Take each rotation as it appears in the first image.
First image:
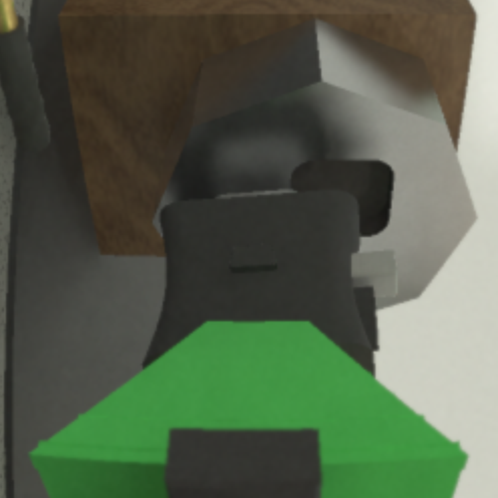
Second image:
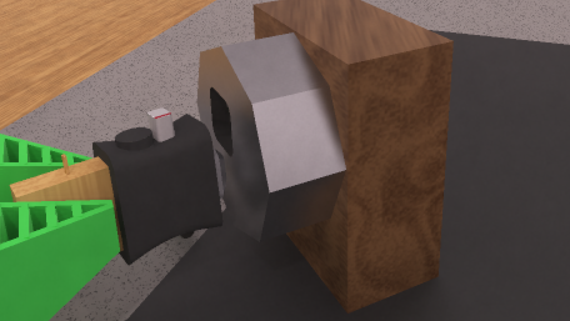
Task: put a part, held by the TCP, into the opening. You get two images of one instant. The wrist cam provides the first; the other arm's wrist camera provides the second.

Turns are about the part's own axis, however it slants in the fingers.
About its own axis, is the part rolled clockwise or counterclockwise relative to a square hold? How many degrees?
6° counterclockwise
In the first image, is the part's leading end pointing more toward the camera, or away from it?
away
